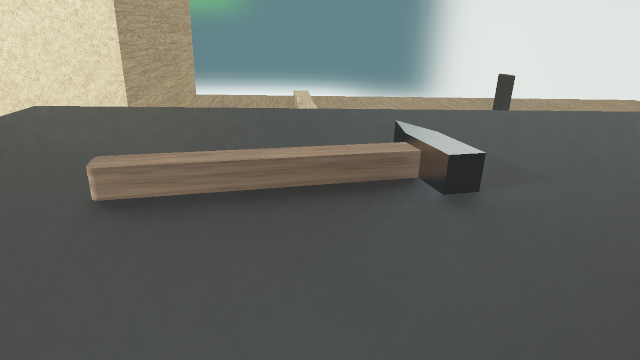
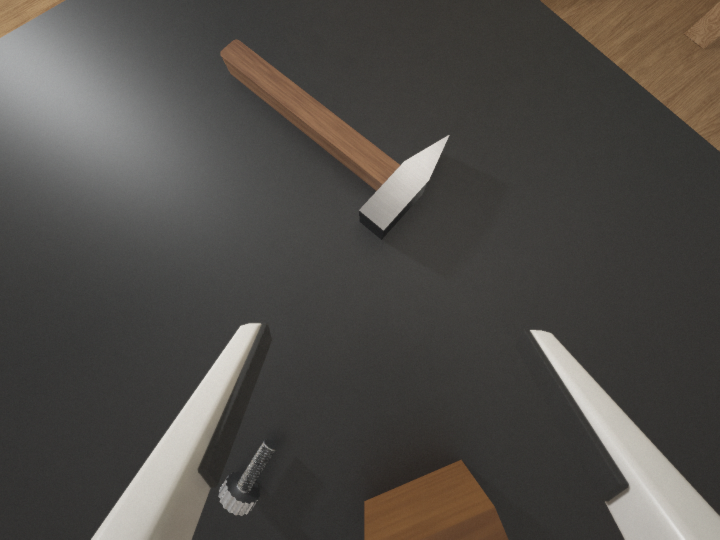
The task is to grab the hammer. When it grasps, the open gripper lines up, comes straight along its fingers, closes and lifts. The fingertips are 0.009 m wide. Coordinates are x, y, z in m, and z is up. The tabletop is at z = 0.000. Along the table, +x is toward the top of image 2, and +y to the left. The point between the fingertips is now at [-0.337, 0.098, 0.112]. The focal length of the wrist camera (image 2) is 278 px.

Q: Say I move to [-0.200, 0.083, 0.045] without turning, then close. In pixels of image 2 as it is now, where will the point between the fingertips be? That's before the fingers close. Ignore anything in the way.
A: [400, 117]

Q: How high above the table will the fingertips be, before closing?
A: 0.045 m

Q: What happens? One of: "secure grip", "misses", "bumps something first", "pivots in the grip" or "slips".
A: misses
